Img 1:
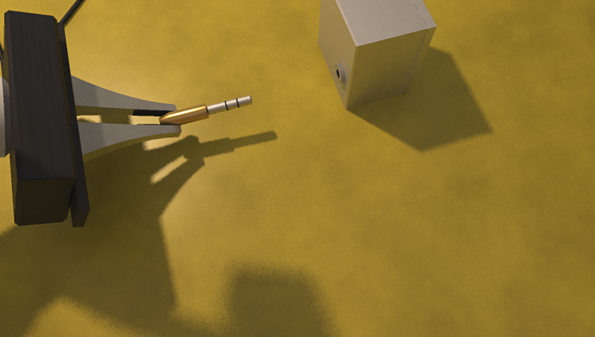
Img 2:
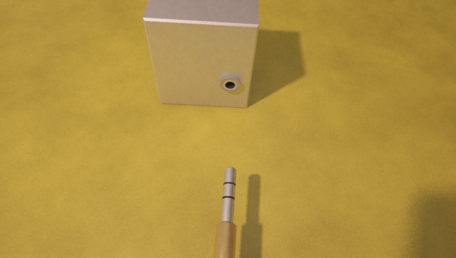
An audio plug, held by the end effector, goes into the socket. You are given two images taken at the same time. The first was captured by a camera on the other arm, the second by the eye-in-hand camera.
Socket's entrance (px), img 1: [338, 74]
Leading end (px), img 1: [251, 99]
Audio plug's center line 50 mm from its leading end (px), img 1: [176, 118]
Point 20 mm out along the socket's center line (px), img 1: [309, 81]
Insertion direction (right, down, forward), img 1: [0.95, -0.27, 0.13]
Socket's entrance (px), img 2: [230, 85]
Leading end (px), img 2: [230, 168]
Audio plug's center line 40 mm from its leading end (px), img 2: [224, 247]
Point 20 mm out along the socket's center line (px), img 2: [229, 109]
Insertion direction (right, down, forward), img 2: [0.03, -0.81, 0.58]
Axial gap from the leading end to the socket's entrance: 60.5 mm
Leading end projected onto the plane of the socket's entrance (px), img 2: [233, 85]
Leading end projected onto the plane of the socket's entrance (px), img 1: [339, 76]

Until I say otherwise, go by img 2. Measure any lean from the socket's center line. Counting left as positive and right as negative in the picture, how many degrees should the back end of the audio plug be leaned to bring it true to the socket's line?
-2°

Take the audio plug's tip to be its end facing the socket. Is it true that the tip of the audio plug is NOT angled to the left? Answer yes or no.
yes

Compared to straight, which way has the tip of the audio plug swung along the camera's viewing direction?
Toward the camera
